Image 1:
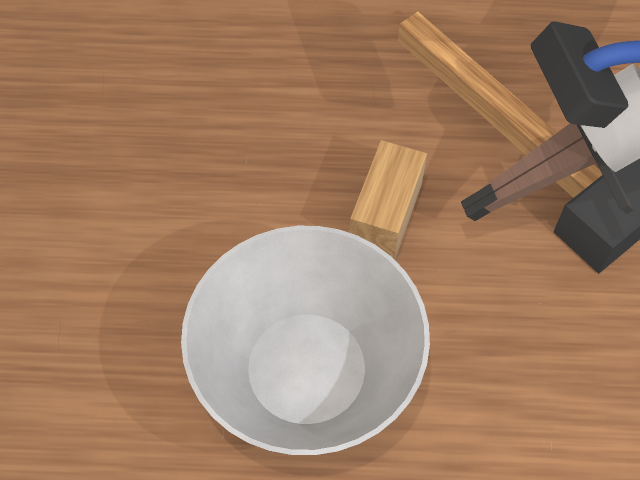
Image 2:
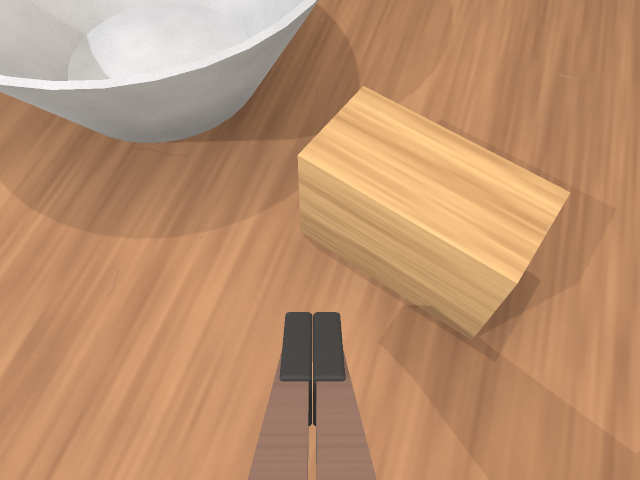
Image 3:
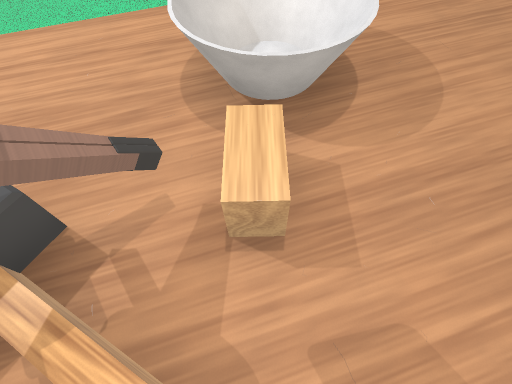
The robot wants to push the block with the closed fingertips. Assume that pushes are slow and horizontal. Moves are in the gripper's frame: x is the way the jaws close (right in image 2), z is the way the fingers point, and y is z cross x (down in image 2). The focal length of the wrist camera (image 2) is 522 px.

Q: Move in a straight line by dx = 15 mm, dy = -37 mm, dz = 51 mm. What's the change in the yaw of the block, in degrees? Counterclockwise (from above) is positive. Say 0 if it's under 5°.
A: -28
